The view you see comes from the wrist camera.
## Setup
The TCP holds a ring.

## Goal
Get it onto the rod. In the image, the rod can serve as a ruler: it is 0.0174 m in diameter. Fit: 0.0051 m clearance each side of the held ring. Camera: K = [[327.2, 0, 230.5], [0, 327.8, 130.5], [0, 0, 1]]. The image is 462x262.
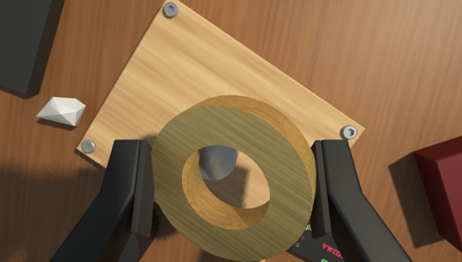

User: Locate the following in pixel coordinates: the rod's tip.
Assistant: [212, 156]
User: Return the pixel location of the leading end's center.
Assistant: [237, 171]
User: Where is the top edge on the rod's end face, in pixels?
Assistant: [212, 132]
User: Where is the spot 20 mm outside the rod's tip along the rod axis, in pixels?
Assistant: [203, 170]
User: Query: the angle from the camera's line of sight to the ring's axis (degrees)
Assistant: 33°
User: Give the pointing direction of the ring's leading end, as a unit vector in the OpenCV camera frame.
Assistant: [0.35, -0.33, 0.88]
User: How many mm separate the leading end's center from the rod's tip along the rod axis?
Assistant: Hard to tell when looking along the axis: about 1 to 13 mm. A side view would settle it.
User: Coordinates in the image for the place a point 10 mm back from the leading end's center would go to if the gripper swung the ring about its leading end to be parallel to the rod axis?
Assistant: [235, 179]
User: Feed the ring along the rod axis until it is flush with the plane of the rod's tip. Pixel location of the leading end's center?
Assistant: [239, 163]
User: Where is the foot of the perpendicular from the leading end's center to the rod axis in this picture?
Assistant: [207, 163]
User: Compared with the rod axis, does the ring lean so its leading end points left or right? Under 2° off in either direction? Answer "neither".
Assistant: Right
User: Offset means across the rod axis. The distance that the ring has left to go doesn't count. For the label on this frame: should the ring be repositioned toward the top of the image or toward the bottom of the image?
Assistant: Top
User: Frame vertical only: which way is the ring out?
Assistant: Toward the bottom
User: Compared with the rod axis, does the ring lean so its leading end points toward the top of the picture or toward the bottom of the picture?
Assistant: Up
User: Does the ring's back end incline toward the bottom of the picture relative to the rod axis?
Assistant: Yes
